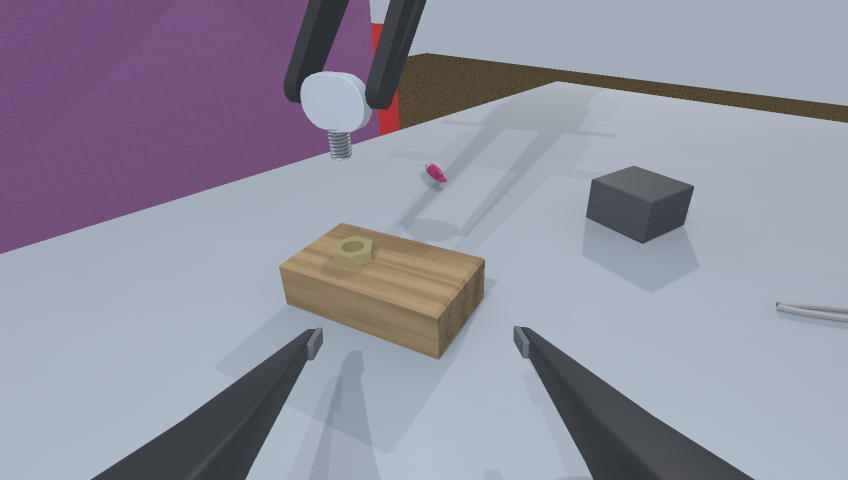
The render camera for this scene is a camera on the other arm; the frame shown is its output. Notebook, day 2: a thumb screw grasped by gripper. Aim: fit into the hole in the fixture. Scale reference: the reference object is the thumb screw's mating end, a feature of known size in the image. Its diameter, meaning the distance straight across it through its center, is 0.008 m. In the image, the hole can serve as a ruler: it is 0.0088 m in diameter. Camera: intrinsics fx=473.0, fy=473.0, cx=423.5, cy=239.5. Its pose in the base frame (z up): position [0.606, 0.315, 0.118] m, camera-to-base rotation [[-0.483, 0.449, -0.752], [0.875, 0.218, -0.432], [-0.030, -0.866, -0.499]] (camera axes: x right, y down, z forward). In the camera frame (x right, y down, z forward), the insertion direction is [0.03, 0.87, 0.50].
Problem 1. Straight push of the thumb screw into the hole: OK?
Yes. It's lined up and straight, so slide it straight in.

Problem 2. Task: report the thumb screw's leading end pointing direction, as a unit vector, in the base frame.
[0.00, 0.00, -1.00]

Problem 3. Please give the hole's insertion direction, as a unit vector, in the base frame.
[0.00, 0.00, -1.00]
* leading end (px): [341, 156]
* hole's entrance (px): [352, 246]
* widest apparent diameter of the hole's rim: 23 px
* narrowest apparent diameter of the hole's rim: 11 px
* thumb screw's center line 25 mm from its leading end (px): [333, 83]
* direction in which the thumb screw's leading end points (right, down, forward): [0.03, 0.87, 0.50]
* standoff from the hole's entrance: 3.69 cm
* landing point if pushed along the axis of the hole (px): [352, 246]
